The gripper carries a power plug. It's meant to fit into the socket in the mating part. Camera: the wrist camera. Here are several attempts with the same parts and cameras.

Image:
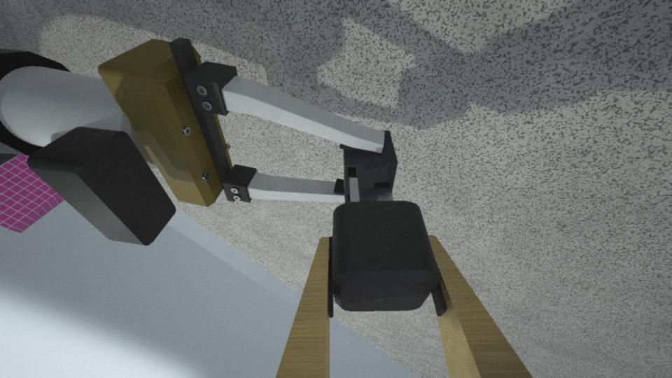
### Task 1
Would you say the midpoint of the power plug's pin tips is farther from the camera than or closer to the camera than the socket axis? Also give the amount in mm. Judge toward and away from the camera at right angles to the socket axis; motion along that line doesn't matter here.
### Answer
0.0 mm
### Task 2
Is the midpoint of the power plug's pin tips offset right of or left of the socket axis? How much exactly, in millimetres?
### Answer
0.0 mm
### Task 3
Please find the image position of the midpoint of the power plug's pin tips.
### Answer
(370, 195)
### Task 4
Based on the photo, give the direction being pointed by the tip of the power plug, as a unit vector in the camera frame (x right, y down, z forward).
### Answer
[0.00, -0.74, 0.68]

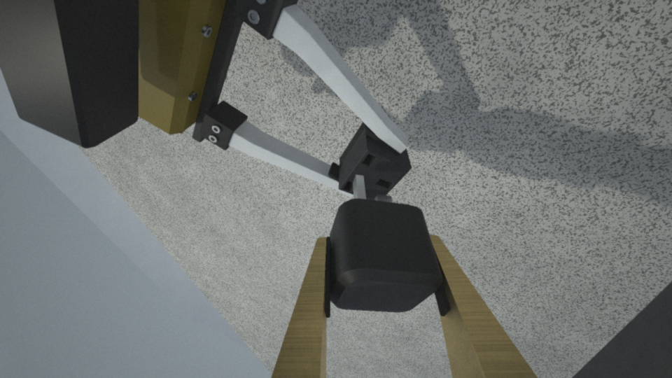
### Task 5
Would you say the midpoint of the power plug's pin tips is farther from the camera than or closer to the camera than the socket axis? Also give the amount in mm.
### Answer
farther, 2.5 mm
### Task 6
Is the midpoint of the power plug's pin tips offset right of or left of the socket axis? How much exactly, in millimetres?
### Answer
left, 2.8 mm
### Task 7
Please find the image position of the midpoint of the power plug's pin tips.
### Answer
(369, 195)
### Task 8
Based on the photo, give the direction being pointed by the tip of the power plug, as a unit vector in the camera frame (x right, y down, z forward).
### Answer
[0.00, -0.74, 0.68]

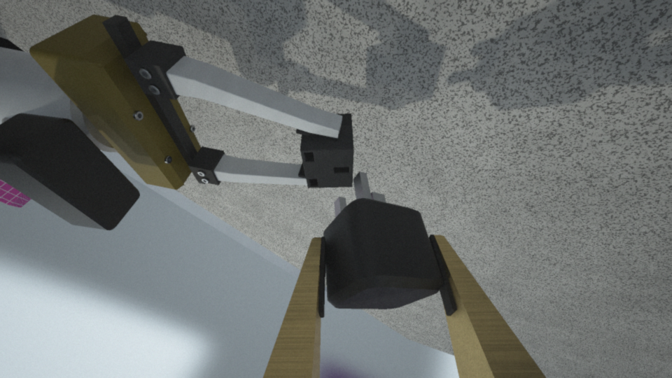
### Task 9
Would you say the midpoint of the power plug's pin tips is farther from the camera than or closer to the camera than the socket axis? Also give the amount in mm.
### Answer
farther, 2.7 mm
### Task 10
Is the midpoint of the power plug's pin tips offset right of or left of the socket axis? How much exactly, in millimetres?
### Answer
right, 19.3 mm
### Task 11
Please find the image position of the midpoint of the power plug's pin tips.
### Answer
(364, 191)
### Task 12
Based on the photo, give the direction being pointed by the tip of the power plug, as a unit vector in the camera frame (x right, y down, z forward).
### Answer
[-0.08, -0.80, 0.60]

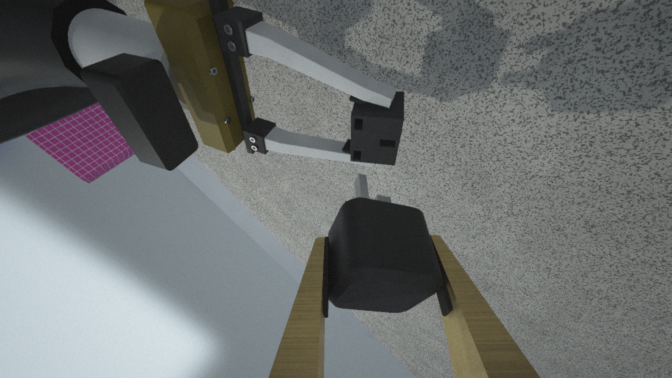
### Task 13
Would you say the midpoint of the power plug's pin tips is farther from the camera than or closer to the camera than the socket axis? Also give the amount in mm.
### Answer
farther, 15.2 mm
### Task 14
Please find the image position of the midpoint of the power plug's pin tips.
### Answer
(369, 195)
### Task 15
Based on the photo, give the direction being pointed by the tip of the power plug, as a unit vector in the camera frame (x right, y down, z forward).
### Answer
[0.00, -0.74, 0.68]

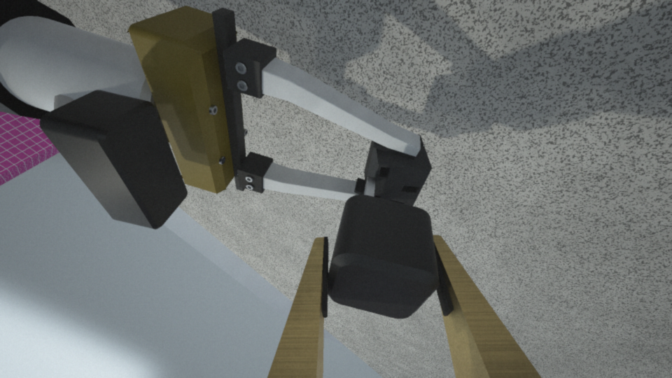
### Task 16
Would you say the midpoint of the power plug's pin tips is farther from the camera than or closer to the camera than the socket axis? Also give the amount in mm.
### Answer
farther, 2.3 mm
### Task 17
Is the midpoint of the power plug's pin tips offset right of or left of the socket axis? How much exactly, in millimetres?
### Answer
left, 8.5 mm
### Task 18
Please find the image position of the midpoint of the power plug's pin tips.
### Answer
(382, 199)
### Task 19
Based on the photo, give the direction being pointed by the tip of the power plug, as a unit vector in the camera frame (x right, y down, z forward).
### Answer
[0.18, -0.64, 0.74]

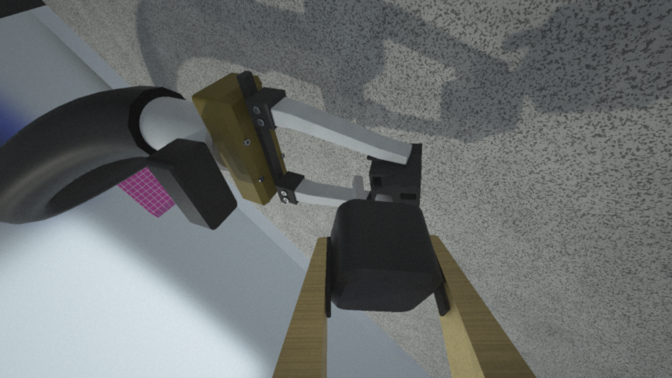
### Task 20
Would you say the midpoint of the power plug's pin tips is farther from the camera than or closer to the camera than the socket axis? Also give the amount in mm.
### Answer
closer, 7.0 mm
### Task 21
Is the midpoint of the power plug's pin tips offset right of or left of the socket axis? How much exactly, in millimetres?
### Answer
left, 13.9 mm
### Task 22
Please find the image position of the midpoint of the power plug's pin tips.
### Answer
(369, 195)
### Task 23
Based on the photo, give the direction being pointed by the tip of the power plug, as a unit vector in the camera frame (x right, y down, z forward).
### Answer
[0.00, -0.74, 0.68]

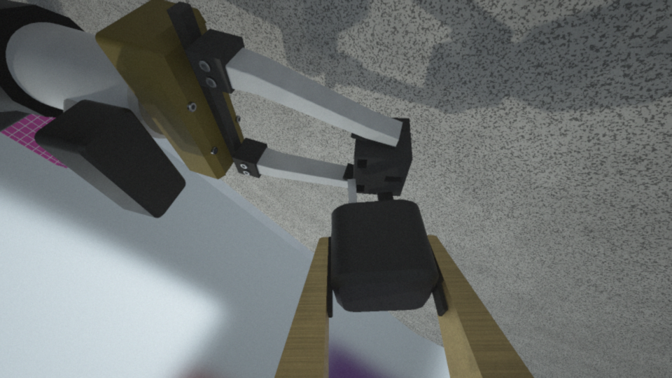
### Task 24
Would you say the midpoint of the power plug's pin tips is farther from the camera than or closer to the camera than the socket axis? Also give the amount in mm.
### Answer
farther, 7.5 mm
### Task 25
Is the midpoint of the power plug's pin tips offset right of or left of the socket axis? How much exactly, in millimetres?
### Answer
left, 4.4 mm
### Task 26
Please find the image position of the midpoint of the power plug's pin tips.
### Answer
(370, 195)
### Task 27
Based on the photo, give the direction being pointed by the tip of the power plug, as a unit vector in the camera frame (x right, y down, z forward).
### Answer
[0.00, -0.74, 0.68]

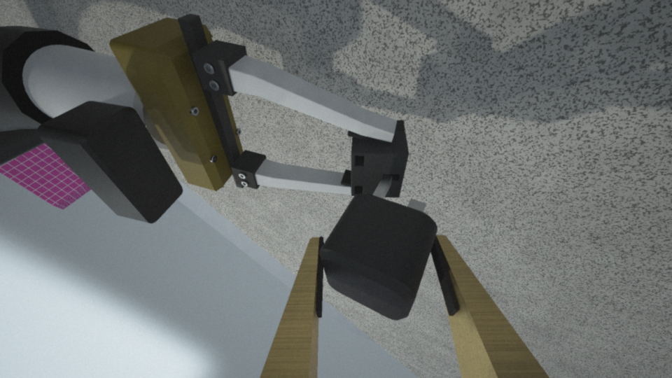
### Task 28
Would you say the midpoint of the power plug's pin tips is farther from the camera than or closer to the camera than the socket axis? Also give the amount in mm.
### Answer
farther, 10.5 mm
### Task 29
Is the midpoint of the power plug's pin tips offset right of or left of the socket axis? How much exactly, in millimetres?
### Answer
right, 13.2 mm
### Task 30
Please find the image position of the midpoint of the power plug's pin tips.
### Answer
(404, 198)
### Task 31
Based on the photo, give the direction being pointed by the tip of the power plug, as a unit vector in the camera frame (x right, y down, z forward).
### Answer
[0.48, -0.68, 0.56]
